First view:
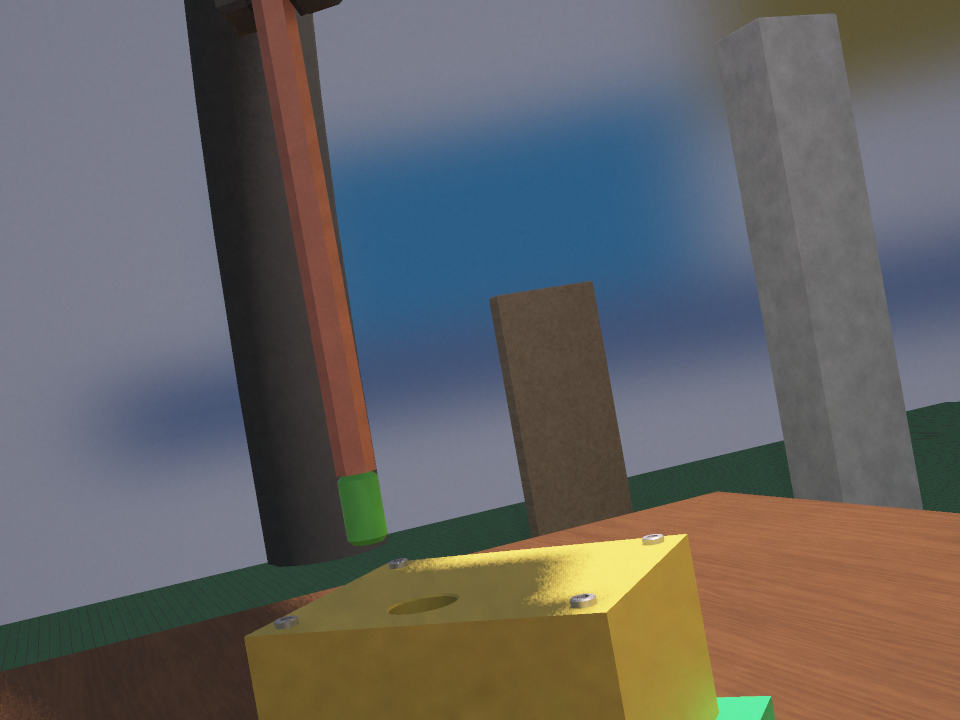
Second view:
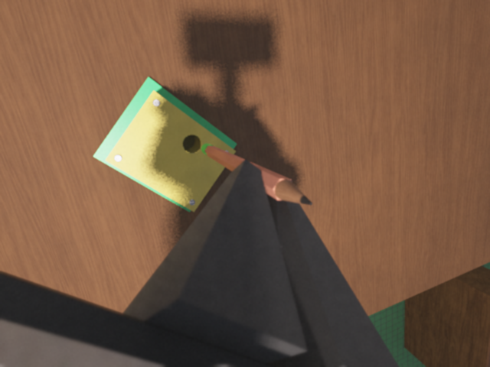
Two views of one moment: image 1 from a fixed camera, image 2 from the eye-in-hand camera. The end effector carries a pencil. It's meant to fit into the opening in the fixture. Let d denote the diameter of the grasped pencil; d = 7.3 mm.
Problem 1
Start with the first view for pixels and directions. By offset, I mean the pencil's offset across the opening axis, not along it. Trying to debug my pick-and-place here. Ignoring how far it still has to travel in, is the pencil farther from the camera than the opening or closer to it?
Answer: Farther
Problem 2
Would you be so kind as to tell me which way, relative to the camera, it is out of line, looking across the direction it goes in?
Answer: Away from the camera
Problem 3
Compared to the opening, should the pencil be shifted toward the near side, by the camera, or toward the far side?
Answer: Toward the near side, 1 mm.
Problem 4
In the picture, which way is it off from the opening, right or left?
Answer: left
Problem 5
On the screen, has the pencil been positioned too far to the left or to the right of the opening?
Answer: It has been positioned too far to the left.
